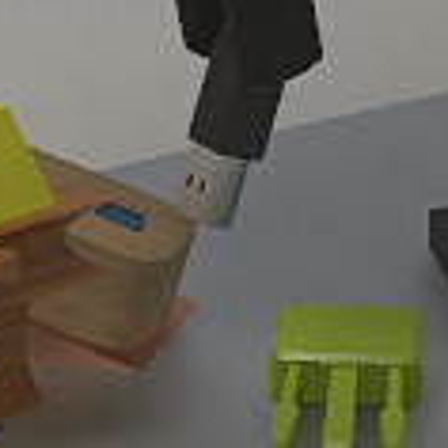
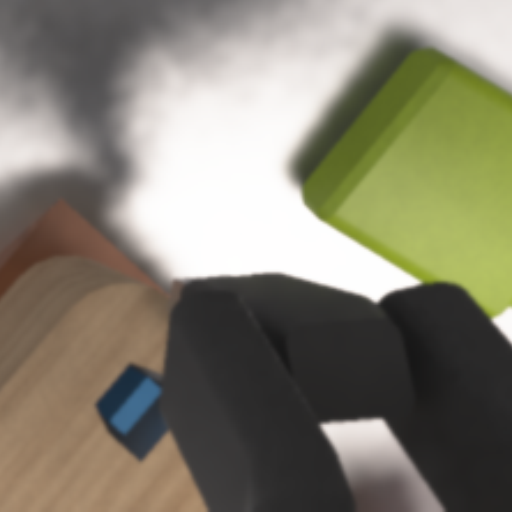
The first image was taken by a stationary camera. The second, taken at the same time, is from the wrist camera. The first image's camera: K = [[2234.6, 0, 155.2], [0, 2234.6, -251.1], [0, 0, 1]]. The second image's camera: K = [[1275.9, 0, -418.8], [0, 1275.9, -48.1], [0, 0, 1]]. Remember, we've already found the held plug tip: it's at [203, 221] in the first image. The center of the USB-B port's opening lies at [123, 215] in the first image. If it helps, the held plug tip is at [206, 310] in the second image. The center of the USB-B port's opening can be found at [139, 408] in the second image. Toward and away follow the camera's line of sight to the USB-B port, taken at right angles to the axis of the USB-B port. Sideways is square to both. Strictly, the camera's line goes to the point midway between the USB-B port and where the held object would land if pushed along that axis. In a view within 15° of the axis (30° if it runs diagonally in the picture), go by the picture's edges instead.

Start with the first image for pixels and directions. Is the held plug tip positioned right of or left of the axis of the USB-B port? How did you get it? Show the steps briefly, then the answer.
Tip at [203, 221], USB-B port at [123, 215]
Gap along the axis ≈ 3.1 mm
Pushed straight in, it lands at [198, 238]
Its miss has a component of 78.3 px right
Scale that way ≈ 6.13 px/mm
Offset = 78.3 / 6.13 = 12.8 mm
Answer: Right
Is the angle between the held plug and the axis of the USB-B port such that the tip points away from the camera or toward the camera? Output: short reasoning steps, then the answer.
If it were straight, the held plug would be seen about 68° from end-on
It's seen about 81° from end-on
Its tail end leans 81 - 68 = 13° away from the camera, so its tip points toward the camera
Answer: Toward
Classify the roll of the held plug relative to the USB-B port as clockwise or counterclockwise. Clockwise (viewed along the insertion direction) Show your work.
Across its tip, its midline runs from [185, 217] to [220, 224]
Matched to the USB-B port, that would run from [198, 223] to [208, 218]
So it's rolled about 41° clockwise
Answer: Clockwise
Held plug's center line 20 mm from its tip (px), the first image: [237, 102]
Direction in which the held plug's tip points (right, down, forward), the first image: [-0.28, 0.96, -0.04]
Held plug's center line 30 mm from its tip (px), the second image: [313, 355]
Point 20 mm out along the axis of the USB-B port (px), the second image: [238, 475]
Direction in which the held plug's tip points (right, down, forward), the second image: [0.17, 0.15, 0.97]
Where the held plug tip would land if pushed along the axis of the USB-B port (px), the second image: [191, 303]
